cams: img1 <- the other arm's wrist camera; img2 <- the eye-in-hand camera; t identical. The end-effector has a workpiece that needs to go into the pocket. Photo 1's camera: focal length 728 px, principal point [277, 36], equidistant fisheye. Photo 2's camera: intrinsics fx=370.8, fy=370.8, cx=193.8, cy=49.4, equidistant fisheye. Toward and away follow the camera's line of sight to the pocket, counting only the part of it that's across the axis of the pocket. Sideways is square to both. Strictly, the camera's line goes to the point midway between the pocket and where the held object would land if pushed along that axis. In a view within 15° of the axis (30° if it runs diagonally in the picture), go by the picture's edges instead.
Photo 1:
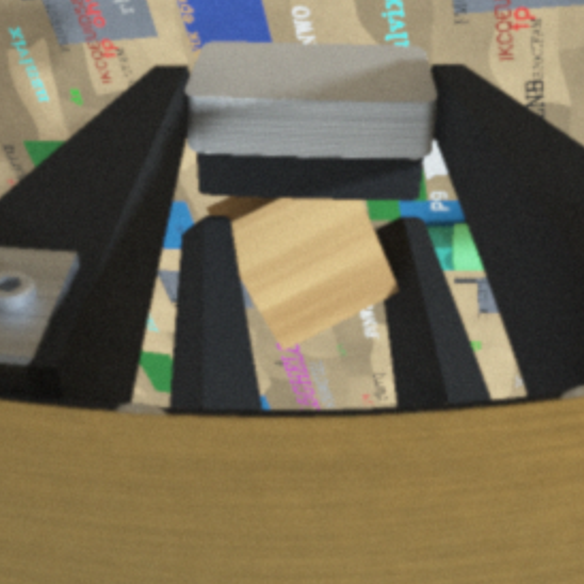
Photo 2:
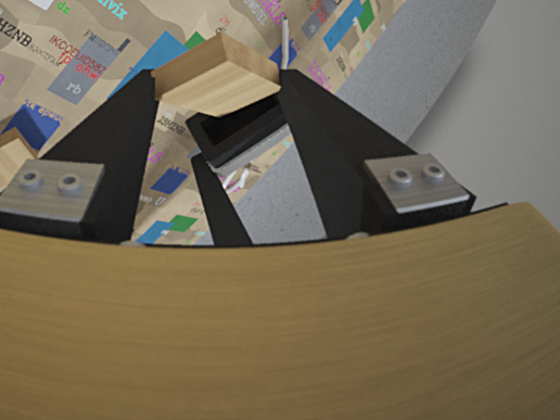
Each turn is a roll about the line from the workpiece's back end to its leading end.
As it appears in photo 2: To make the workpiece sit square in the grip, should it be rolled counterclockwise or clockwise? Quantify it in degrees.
14 deg clockwise
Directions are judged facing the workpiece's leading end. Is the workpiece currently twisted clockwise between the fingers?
yes
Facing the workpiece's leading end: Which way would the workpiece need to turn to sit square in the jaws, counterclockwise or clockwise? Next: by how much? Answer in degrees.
14 deg counterclockwise
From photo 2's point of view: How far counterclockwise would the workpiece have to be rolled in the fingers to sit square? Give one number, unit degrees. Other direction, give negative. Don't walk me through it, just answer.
-14
